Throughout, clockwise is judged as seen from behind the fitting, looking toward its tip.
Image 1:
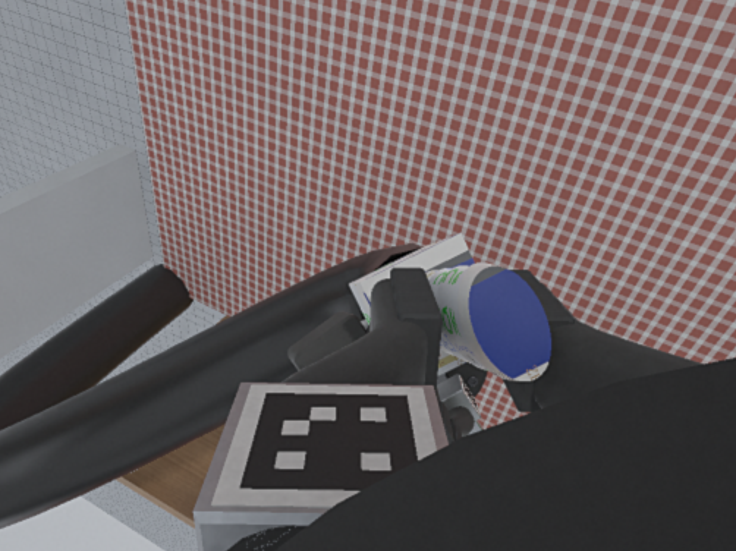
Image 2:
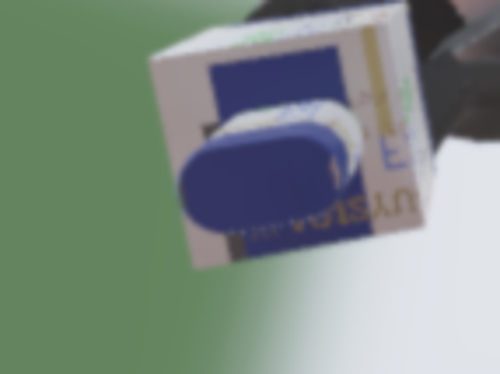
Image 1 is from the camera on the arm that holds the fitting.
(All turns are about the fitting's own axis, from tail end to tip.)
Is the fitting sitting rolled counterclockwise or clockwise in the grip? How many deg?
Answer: 27° counterclockwise

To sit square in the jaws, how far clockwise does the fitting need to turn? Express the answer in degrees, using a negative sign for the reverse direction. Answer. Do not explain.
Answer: 27
